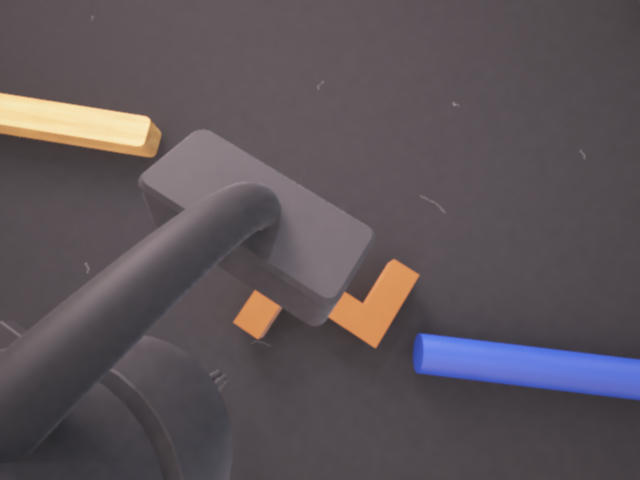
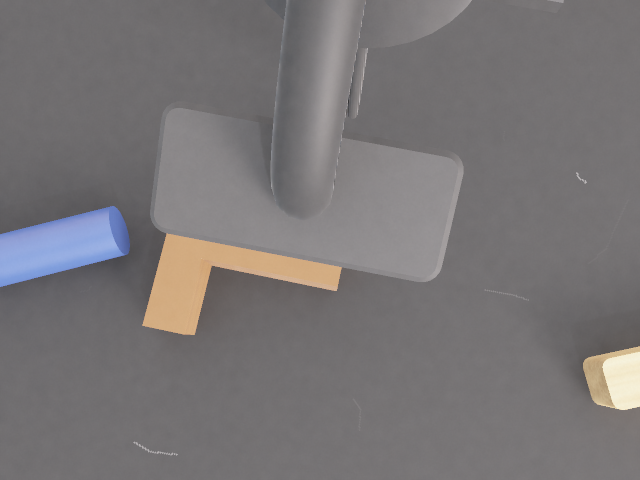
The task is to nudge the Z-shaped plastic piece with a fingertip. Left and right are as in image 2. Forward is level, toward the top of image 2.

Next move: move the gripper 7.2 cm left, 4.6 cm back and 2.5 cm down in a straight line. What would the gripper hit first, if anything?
The table
